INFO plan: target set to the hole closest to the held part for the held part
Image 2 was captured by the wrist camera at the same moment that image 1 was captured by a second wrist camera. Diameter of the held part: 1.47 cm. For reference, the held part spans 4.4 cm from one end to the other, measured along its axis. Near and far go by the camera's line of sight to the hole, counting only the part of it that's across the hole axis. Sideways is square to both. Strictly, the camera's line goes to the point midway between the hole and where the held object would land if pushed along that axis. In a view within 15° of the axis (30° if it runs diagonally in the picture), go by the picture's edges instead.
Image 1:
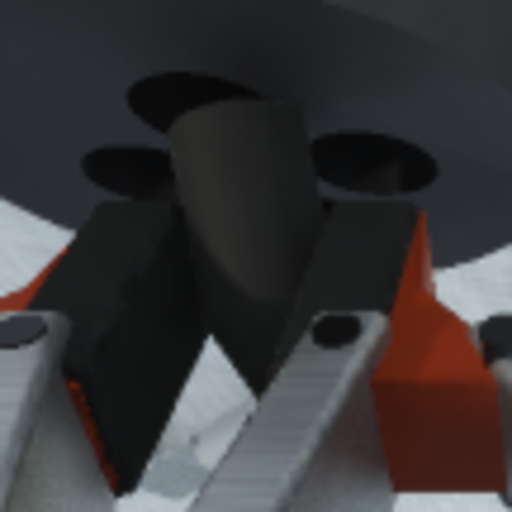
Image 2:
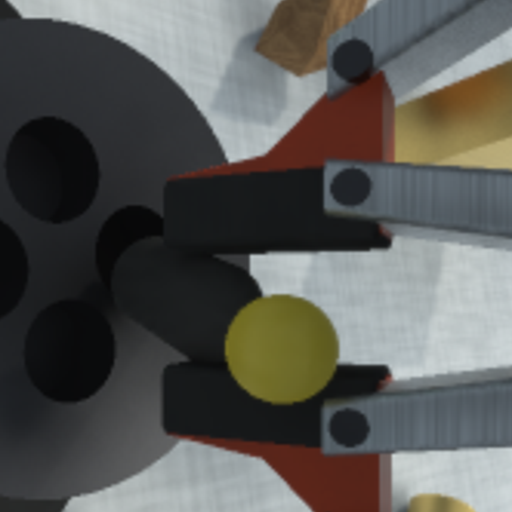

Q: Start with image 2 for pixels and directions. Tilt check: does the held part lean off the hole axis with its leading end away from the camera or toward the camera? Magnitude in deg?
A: Away, 11°
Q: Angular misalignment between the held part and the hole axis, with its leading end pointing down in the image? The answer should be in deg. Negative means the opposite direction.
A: -14
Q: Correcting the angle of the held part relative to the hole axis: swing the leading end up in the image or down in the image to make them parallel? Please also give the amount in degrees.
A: Down, 14°
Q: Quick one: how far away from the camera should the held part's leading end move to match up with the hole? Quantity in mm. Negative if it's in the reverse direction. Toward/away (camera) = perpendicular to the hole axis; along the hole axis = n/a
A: -0.8
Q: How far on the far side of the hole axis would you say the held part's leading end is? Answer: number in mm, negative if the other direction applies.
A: +0.8
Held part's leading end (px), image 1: (236, 124)
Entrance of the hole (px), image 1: (206, 112)
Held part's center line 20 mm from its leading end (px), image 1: (270, 293)
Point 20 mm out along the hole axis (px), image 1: (180, 275)
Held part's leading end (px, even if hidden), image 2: (151, 279)
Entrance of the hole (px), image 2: (137, 254)
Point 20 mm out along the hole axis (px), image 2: (216, 246)
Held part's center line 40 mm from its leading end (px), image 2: (294, 355)
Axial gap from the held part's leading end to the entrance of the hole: 2.2 mm
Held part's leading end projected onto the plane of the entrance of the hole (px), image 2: (143, 279)
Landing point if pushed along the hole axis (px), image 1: (239, 107)
